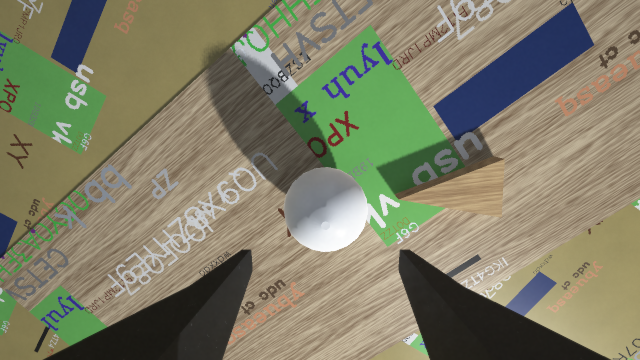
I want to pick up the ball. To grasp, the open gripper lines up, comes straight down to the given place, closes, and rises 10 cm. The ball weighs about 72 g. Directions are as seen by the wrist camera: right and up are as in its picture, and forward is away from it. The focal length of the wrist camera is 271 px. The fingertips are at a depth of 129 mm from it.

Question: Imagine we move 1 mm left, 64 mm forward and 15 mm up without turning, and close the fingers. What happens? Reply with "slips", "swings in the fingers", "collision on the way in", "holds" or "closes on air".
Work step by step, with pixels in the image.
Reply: Open fingertips: (273, 211) and (371, 211)
Their height above the table: 38 mm
Way in: clear.
The fingers overlap it by 23 mm from their tips.
Width at the pads: 58 mm
Once gripped, the pads press on it about 10° from head-on.
Weight: about 72 g
Center of mass: (325, 208), 1 mm horizontally from the middle of where it's gripped
The pads can hold that.
Answer: holds

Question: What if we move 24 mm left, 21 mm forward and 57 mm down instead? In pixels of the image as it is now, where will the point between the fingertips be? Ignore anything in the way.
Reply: (280, 350)

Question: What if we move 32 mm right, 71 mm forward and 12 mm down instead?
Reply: (366, 247)
